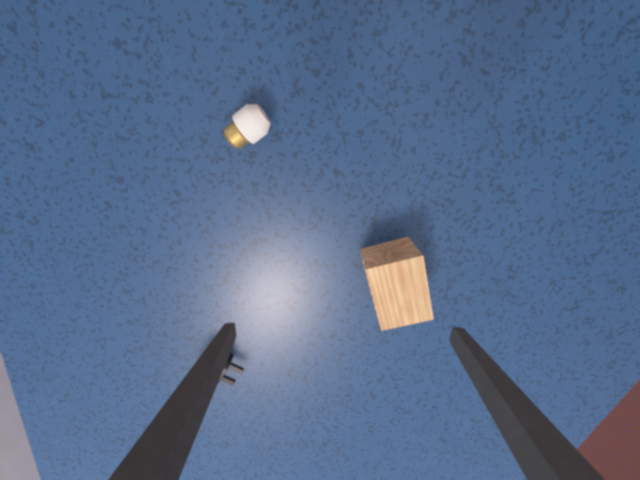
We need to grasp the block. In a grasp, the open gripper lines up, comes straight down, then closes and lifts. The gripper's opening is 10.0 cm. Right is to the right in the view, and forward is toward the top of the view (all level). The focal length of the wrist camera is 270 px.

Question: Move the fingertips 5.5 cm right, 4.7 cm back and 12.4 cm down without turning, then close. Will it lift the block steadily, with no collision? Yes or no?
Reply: Yes

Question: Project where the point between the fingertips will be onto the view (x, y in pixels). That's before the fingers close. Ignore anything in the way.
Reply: [390, 280]

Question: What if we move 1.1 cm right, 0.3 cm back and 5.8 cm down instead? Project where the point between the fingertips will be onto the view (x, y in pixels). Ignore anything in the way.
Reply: [353, 274]

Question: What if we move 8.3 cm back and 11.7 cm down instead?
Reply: [332, 316]

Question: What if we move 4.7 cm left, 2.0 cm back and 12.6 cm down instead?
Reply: [283, 254]
